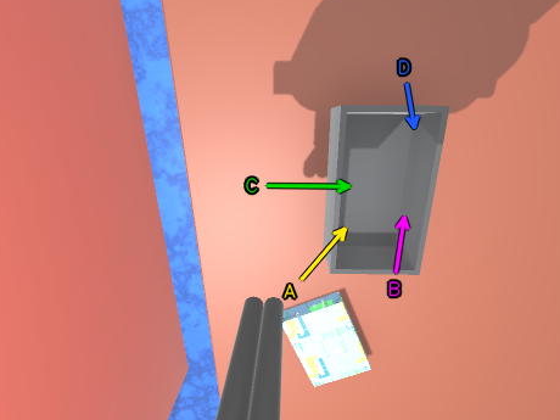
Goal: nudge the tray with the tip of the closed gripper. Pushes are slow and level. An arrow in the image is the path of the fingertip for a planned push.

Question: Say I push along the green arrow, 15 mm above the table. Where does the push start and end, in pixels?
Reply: From (268, 185) to (348, 186)

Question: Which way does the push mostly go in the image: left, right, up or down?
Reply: right

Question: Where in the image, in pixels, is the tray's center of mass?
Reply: (372, 189)

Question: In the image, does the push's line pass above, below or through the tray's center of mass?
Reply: Through it

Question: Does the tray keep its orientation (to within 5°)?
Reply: Yes.
